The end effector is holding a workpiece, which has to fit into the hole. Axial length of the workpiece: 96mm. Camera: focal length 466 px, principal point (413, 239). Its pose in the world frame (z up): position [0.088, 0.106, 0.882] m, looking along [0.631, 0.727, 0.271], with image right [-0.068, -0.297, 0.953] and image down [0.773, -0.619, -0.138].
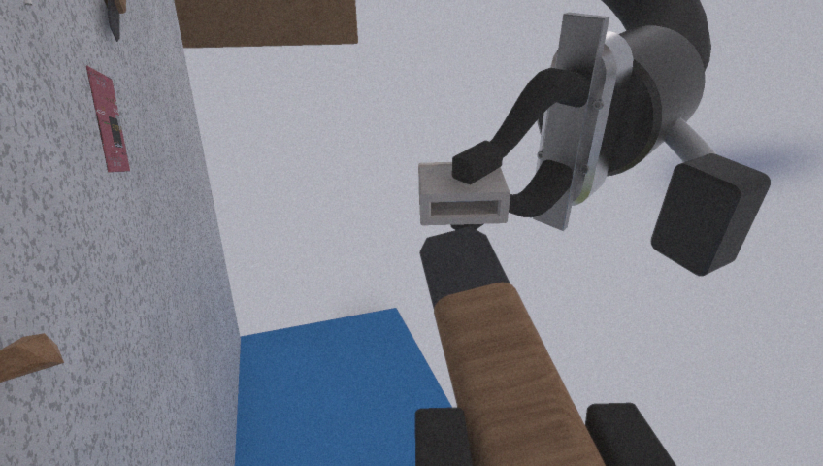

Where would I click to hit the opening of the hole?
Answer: (464, 209)
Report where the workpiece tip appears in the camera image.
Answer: (448, 233)
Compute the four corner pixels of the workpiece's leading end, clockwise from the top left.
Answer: (426, 237), (470, 226), (470, 228), (427, 240)
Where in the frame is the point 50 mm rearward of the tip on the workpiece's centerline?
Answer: (488, 339)
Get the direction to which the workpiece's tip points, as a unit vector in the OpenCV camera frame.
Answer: [-0.13, -0.53, 0.84]
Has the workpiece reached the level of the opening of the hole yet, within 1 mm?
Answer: No
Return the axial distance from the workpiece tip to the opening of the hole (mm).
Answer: 25.5 mm
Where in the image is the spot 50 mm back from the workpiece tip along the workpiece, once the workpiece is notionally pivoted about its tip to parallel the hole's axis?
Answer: (464, 348)
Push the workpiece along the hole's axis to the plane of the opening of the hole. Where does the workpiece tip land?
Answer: (443, 194)
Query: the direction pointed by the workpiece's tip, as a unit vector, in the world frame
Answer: [0.13, 0.98, 0.18]
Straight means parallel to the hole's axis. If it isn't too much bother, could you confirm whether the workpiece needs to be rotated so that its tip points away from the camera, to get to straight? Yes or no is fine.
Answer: No
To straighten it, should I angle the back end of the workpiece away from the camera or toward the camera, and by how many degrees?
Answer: Away from the camera, 2 degrees
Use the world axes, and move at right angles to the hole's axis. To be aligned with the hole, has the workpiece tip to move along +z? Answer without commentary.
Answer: Yes
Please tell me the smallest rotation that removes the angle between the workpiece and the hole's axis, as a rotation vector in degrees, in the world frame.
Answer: [6, -1, 3]
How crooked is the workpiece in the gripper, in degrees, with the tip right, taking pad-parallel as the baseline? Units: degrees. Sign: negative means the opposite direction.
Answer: -7
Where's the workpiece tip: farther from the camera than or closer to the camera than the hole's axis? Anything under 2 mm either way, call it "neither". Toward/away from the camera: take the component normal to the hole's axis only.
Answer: Closer
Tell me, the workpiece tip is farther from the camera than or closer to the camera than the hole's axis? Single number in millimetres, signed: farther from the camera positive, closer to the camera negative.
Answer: -7.8
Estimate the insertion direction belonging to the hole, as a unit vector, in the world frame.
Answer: [0.07, 0.96, 0.29]
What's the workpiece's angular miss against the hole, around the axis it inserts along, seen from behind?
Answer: 11 degrees counterclockwise
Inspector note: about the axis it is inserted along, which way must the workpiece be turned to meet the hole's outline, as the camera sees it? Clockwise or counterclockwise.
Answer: clockwise
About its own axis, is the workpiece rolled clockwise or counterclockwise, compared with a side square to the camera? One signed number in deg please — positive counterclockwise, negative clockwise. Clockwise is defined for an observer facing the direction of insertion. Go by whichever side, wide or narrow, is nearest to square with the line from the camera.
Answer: -7
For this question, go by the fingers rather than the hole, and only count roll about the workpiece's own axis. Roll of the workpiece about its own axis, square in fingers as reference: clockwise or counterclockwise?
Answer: Counterclockwise
